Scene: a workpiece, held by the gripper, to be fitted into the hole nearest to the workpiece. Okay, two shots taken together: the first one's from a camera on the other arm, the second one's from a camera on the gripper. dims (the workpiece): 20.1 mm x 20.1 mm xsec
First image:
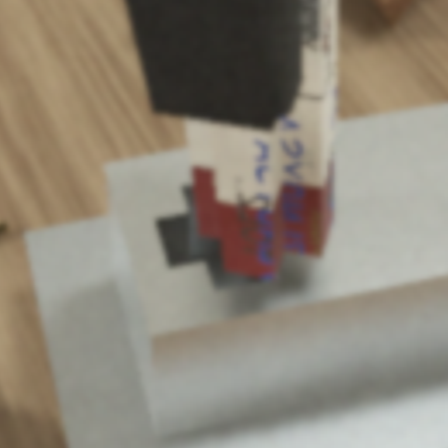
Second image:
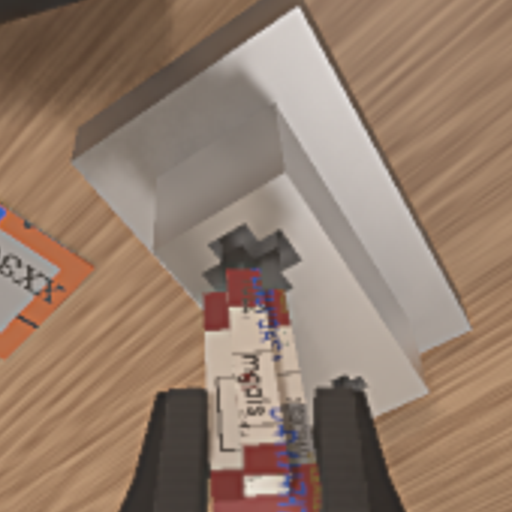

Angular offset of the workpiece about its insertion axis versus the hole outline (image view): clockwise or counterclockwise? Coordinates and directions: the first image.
clockwise

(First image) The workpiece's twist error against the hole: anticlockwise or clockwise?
The twist error is clockwise.

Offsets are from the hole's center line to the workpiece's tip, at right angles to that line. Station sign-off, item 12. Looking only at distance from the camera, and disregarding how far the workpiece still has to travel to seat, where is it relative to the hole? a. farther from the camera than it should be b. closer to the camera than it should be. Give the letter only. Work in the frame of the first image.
b

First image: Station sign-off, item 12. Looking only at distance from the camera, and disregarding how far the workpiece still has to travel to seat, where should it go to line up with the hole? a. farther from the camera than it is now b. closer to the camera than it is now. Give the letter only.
a

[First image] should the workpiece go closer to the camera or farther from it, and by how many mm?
farther from the camera, 3.8 mm

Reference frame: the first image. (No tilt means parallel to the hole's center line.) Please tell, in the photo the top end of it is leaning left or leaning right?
left

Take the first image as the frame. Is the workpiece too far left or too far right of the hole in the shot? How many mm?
Right, 6.2 mm
